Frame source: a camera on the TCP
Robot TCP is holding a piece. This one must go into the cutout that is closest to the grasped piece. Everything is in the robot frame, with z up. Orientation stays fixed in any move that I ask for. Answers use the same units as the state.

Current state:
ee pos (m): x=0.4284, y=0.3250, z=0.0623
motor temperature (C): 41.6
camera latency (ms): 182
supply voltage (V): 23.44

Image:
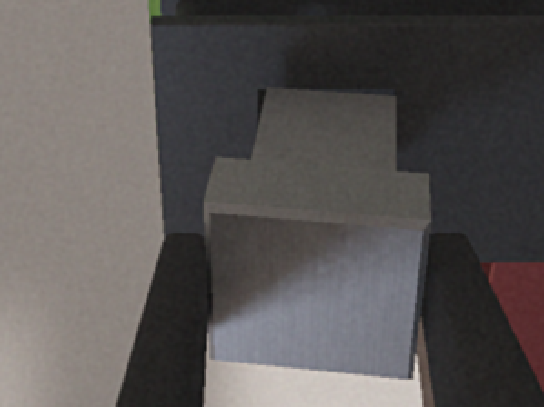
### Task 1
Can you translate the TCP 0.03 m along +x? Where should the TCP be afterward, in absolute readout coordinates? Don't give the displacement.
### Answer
x=0.4584, y=0.3250, z=0.0623
